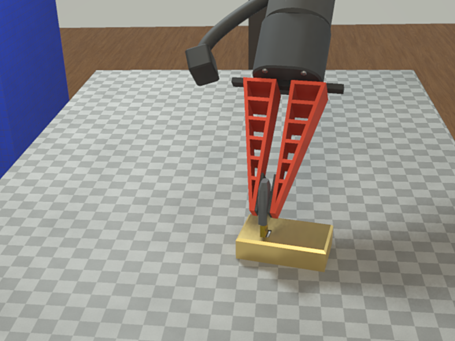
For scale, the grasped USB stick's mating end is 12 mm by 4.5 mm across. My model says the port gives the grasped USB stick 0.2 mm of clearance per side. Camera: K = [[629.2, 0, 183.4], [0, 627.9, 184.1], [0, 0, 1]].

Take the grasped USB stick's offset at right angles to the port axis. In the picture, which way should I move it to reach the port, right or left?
right
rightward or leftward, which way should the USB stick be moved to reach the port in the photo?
rightward
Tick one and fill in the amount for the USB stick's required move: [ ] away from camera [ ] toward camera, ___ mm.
Away from camera, 5.7 mm
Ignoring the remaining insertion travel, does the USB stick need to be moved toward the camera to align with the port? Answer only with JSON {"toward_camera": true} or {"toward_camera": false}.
{"toward_camera": false}
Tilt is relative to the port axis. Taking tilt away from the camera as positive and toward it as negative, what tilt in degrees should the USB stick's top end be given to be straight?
-7°
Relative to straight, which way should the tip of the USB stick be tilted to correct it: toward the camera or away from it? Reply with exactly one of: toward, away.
away
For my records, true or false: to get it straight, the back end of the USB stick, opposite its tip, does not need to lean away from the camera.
True
